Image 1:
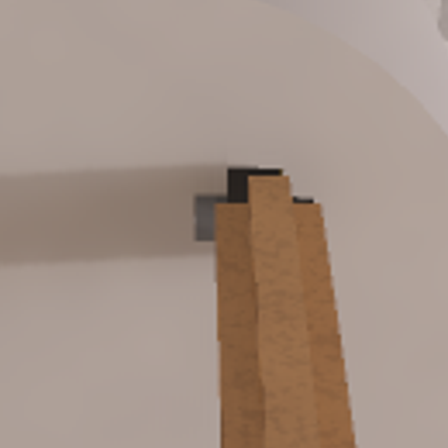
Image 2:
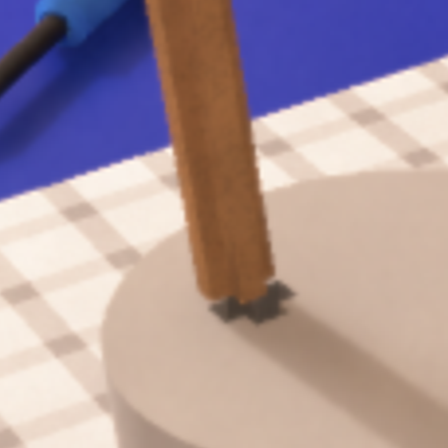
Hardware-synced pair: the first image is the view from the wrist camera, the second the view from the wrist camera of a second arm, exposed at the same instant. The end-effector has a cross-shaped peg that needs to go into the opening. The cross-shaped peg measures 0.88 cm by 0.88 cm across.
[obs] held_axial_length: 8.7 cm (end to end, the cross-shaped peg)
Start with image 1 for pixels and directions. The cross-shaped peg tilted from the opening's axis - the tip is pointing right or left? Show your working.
Tip at [267, 221]
20 mm back along its center line: [279, 357]
If it were straight, that would be at [269, 362]
The difference has a component of 9.9 px right
At about 13.79 px/mm, that's 9.9 / 13.79 = 0.7 mm
Its tail end leans asin(0.7 / 20) = 2° that way, so its tip points left
Answer: Left
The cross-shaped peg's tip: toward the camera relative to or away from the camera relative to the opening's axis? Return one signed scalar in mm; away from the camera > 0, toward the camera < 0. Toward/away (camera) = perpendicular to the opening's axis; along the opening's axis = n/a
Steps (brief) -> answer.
Image 1: tip at [267, 221], opening at [253, 219]
Image 2: tip at [237, 284], opening at [252, 301]
Let g be the gap along the axis, d the offset away from image 1's camera, and s the offset to the right in image 1
s ≈ 1.2 mm
In image 1 it looks 0.2 mm out along the axis: 0.51 g + 0.86 d - 0.01 s = 0.2
In image 2 it looks 2.2 mm out along the axis: 0.85 g + 0.25 d + 0.46 s = 2.2
Solving: g = 2.3 mm, d = -1.1 mm
Answer: -1.1
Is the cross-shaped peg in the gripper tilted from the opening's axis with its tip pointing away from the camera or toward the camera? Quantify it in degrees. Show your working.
Tip at [267, 221]
20 mm back along its center line: [279, 357]
If it were straight, that would be at [269, 362]
The difference has a component of 4.9 px toward the camera
At about 11.14 px/mm, that's 4.9 / 11.14 = 0.4 mm
Its tail end leans asin(0.4 / 20) = 1° that way, so its tip points away from the camera
Answer: 1° away
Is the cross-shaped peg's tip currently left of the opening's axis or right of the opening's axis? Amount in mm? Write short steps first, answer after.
Tip at [267, 221], opening at [253, 219]
Gap along the axis ≈ 2.3 mm
Pushed straight in, it lands at [267, 207]
Its miss has a component of 13.8 px right
Scale that way ≈ 11.86 px/mm
Offset = 13.8 / 11.86 = 1.2 mm
Answer: 1.2 mm right
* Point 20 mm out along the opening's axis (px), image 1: [253, 357]
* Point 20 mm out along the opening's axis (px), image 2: [234, 155]
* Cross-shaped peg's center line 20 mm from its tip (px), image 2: [212, 136]
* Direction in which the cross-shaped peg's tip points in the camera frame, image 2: [0.11, 0.83, 0.55]
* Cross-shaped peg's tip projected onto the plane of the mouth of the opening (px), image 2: [239, 300]
